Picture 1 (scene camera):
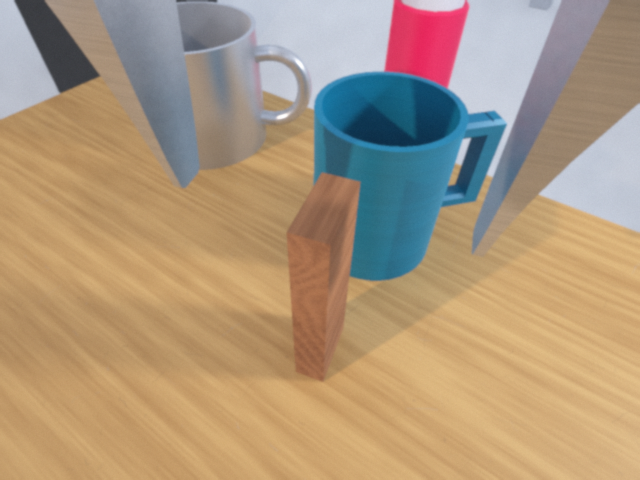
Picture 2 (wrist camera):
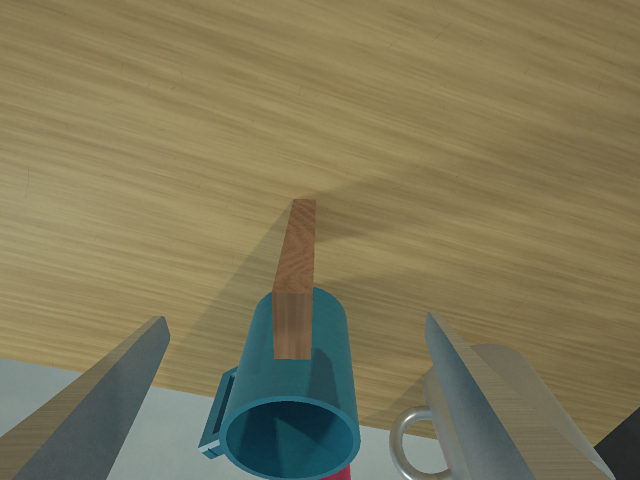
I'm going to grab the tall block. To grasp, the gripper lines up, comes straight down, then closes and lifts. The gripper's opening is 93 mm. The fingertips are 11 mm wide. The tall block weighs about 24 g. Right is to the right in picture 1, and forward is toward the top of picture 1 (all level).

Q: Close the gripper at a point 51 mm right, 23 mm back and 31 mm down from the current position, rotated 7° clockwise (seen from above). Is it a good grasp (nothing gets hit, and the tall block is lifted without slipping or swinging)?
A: No.
